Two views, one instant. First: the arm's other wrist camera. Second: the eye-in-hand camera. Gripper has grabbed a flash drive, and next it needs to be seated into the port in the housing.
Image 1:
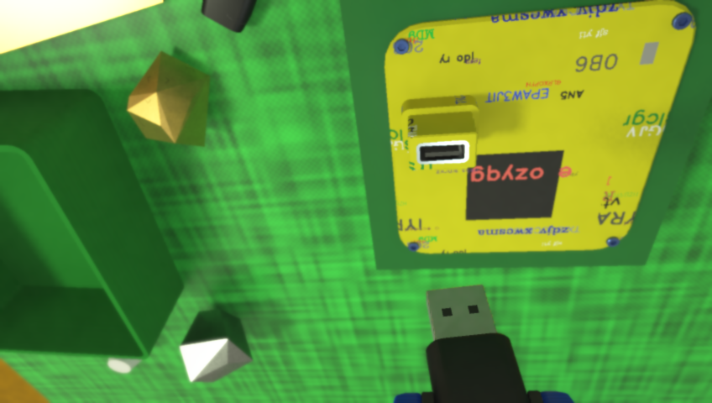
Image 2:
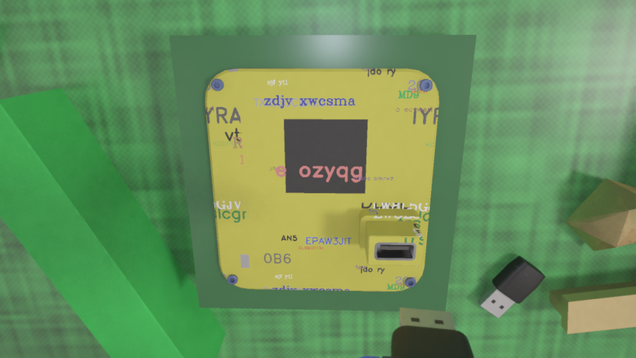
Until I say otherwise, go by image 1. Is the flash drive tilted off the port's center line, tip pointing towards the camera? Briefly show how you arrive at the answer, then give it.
If it were straight, the flash drive would be seen about 50° from end-on
It's seen about 59° from end-on
Its tail end leans 59 - 50 = 9° away from the camera, so its tip points towards the camera
Final answer: Yes
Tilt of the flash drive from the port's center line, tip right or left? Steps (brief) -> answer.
Tip at [453, 292]
20 mm back along its center line: [476, 386]
If it were straight, that would be at [462, 379]
The difference has a component of 12.9 px right
At about 5.69 px/mm, that's 12.9 / 5.69 = 2.3 mm
Its tail end leans asin(2.3 / 20) = 7° that way, so its tip points left
Final answer: Left
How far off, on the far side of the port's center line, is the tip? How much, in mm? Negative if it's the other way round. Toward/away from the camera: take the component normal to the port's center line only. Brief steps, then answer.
Image 1: tip at [453, 292], port at [442, 152]
Image 2: tip at [424, 317], port at [395, 251]
Let g be the gap along the axis, d the offset away from image 1's camera, and s the offset to the right in image 1
s ≈ -0.9 mm
In image 1 it looks 29.8 mm out along the axis: 0.53 g + 0.85 d + 0.01 s = 29.8
In image 2 it looks 16.9 mm out along the axis: 0.49 g - 0.85 d - 0.19 s = 16.9
Solving: g = 45.6 mm, d = 6.6 mm
Final answer: 6.6
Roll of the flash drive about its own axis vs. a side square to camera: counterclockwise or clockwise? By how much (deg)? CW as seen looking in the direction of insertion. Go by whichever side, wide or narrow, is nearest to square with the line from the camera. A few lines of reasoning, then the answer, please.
Across its tip, its midline runs from [425, 295] to [482, 289]
Square to the camera, that would run from [426, 297] to [482, 286]
So it's rolled about 9° clockwise
Final answer: 9 degrees clockwise
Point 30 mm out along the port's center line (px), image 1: [450, 221]
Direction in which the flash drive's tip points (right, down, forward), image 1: [-0.05, -0.72, 0.70]
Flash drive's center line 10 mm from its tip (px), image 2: [428, 340]
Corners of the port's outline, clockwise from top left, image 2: [377, 244], [414, 244], [413, 258], [376, 257]
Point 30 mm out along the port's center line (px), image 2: [410, 302]
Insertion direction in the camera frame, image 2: [0.03, -0.32, 0.95]
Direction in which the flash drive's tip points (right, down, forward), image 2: [0.16, -0.17, 0.97]
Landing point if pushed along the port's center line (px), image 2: [397, 234]
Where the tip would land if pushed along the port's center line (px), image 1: [441, 172]
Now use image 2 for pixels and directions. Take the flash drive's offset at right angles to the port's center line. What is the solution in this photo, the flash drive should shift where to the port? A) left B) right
A
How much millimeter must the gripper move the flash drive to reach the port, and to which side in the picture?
2.4 mm to the left
